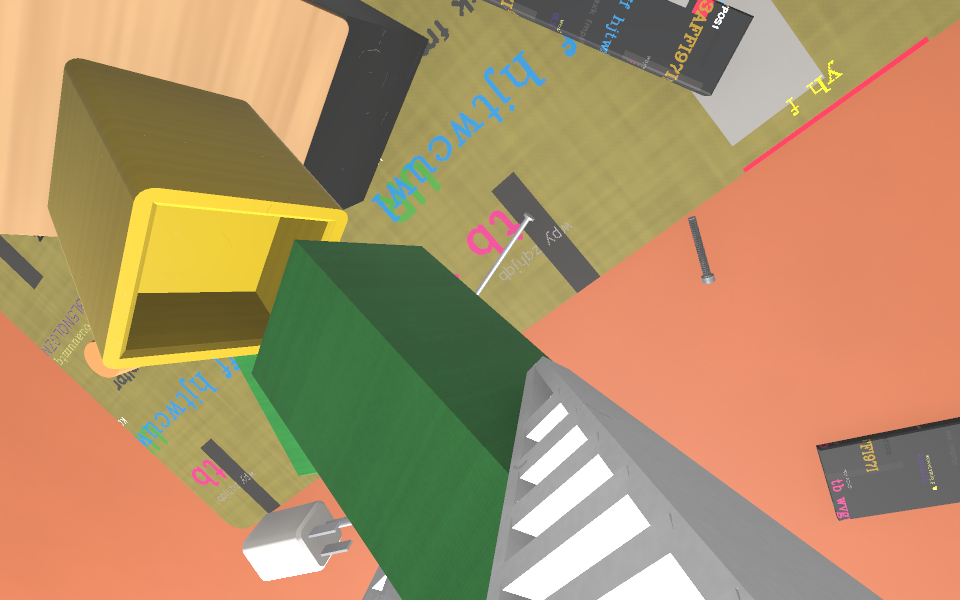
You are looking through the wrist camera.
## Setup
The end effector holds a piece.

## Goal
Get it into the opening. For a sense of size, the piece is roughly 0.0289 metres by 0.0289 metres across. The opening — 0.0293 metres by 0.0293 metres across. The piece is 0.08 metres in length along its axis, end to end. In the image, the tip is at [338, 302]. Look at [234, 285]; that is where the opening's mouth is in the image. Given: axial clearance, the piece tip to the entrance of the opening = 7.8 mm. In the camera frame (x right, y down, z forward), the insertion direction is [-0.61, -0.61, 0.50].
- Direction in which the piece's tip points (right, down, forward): [-0.65, -0.57, 0.50]
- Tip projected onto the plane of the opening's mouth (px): [320, 279]
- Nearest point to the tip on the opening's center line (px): [250, 312]
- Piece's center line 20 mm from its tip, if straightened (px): [390, 371]
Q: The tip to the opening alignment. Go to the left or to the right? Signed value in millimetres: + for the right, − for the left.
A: -14
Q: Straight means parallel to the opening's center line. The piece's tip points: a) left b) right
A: a
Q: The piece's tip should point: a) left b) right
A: b
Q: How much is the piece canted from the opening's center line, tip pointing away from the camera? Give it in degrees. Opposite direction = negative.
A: 1
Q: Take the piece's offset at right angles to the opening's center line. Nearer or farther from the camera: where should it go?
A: nearer
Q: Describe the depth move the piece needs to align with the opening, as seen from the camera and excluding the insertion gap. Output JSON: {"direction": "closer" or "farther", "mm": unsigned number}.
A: {"direction": "closer", "mm": 10}
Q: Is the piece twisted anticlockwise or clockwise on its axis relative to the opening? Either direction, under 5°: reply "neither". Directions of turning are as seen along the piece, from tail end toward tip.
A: neither
